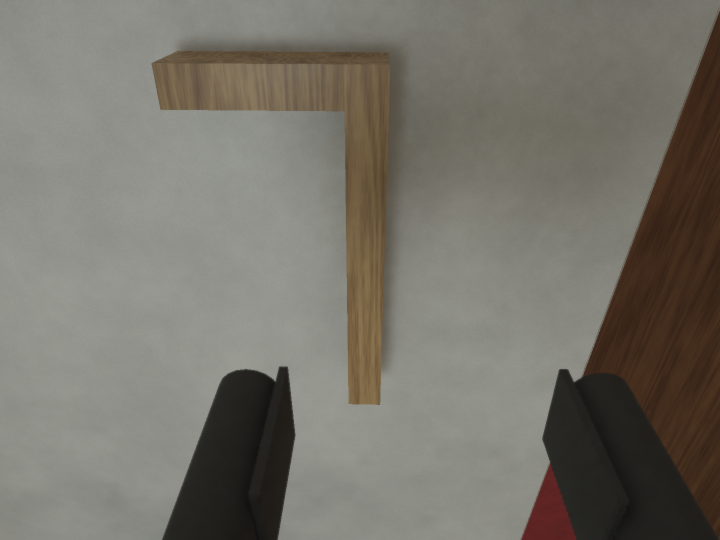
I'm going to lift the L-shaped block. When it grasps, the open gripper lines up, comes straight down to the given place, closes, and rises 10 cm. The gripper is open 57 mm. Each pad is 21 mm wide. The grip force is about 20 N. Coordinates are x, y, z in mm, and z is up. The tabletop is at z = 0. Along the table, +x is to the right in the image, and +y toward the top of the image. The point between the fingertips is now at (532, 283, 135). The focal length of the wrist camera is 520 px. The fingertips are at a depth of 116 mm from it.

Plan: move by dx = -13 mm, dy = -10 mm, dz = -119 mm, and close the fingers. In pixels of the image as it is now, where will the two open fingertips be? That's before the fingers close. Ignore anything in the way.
(301, 214) and (434, 214)

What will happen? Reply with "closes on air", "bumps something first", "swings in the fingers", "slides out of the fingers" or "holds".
holds

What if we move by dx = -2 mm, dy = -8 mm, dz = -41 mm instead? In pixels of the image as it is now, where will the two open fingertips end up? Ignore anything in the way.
(305, 320) and (496, 321)

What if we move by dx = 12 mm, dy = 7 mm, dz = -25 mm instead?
(352, 311) and (576, 313)

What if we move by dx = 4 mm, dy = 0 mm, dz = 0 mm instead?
(312, 401) and (569, 405)

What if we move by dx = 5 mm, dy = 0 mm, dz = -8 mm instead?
(319, 378) and (563, 381)
